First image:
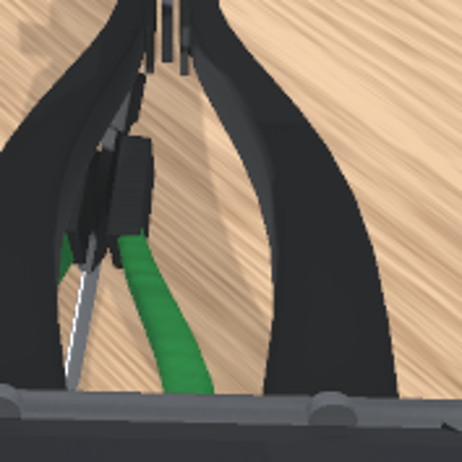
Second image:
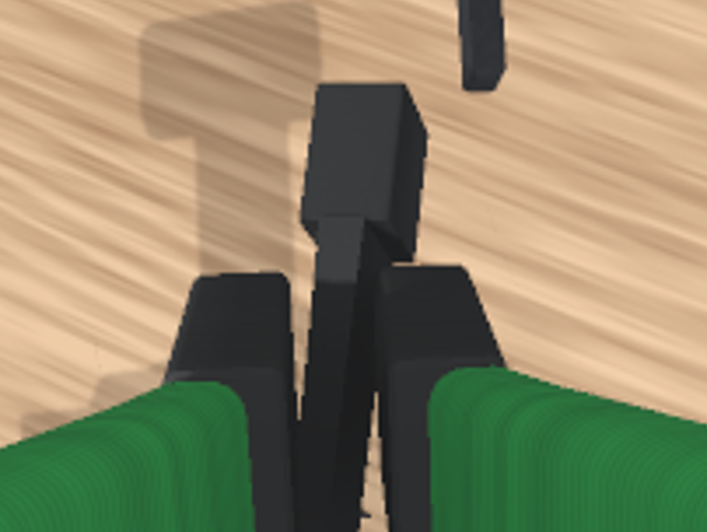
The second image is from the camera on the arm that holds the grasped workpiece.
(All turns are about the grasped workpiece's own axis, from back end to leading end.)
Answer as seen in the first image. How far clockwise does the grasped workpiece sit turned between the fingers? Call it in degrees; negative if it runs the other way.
14.4
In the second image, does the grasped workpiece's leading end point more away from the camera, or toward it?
Away
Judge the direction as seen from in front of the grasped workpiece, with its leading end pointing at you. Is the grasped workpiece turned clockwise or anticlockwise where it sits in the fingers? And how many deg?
14.4° clockwise
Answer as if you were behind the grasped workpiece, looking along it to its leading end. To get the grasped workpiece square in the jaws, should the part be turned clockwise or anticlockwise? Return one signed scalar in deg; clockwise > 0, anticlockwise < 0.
14.4
